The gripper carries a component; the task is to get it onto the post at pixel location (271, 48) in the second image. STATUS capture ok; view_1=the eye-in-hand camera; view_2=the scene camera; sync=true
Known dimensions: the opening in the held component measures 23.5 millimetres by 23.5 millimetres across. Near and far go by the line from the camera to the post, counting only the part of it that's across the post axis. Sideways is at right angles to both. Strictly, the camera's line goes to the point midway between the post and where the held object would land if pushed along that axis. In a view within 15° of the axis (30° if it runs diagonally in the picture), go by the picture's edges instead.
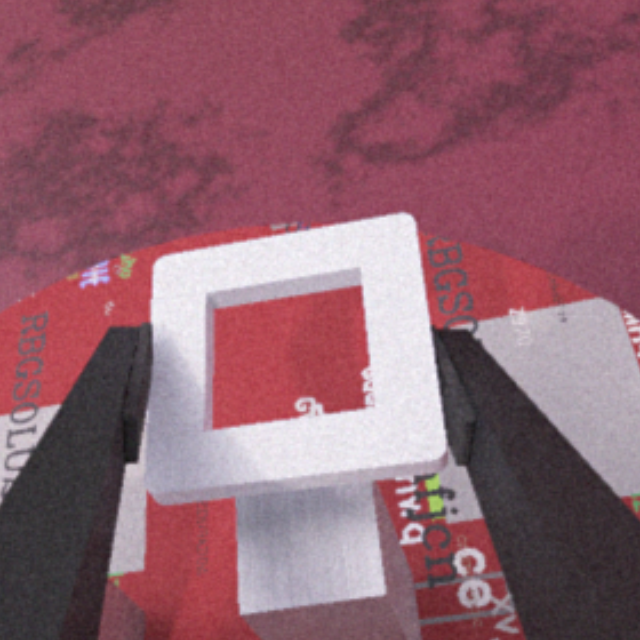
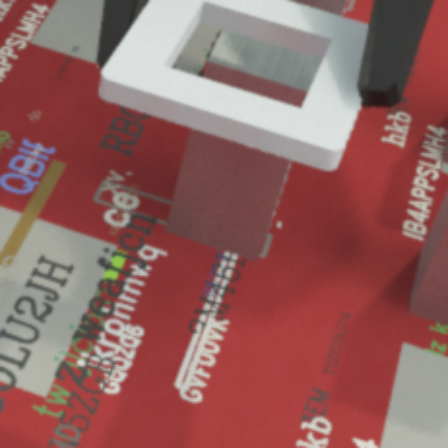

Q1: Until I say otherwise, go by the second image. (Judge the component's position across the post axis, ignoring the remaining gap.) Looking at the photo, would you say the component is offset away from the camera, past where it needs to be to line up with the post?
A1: No

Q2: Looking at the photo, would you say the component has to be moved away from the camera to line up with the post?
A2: Yes

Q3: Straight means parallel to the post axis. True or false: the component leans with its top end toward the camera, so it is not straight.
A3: False

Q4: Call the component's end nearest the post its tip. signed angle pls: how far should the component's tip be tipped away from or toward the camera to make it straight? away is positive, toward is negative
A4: +3°

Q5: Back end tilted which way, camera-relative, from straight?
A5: Away from the camera.

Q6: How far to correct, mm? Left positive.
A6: -3.3 mm

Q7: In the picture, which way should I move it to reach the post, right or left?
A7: right

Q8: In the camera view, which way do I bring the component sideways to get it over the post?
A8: To the right

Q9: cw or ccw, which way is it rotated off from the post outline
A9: cw

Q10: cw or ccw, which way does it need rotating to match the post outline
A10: ccw
